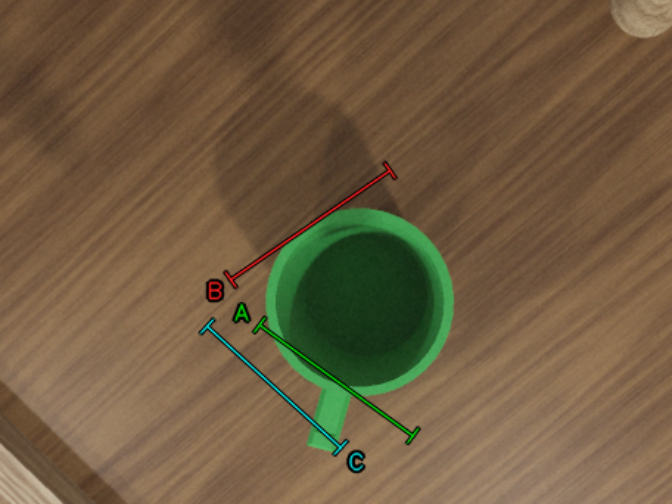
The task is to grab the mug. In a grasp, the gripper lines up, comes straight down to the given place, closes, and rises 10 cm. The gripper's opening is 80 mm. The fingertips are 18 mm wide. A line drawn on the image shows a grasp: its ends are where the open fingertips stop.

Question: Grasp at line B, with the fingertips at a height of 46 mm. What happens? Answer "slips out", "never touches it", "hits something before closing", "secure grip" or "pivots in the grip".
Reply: slips out
